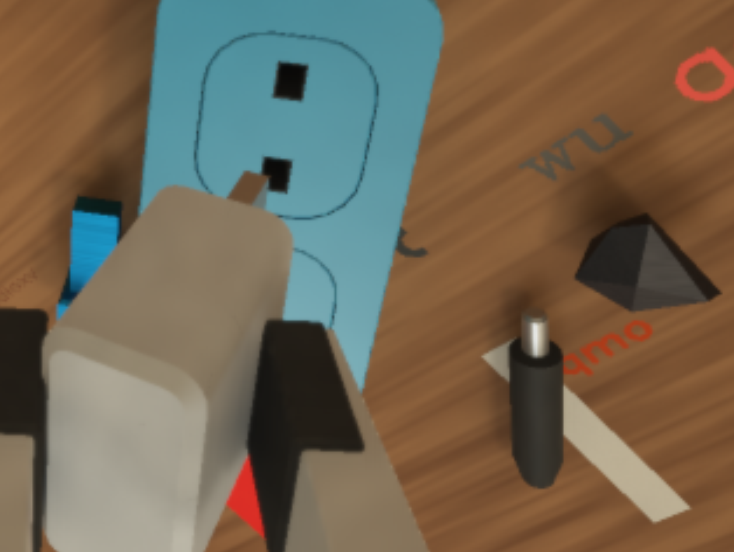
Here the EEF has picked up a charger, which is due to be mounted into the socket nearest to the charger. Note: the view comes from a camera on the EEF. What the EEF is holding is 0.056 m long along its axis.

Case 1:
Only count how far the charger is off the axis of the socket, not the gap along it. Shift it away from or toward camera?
Away
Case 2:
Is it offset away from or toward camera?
Toward
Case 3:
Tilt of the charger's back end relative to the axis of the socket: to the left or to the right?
left
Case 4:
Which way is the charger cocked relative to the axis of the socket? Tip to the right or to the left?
right
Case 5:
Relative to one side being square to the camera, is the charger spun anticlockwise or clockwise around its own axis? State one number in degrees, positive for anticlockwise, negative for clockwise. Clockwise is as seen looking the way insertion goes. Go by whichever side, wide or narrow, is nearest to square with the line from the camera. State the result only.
+18
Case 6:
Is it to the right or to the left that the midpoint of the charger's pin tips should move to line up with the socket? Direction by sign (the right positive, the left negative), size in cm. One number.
+0.52
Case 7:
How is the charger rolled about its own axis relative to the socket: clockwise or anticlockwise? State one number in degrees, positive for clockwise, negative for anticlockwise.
-1
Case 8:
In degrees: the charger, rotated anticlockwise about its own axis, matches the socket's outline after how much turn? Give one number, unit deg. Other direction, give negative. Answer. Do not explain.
-1
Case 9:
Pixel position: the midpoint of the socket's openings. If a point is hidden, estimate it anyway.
(282, 129)
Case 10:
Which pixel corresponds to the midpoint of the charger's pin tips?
(249, 243)
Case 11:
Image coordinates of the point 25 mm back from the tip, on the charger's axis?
(196, 332)
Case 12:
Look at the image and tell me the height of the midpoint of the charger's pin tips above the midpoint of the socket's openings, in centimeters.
4.38
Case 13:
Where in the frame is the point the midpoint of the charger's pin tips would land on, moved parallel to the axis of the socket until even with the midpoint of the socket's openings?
(256, 120)
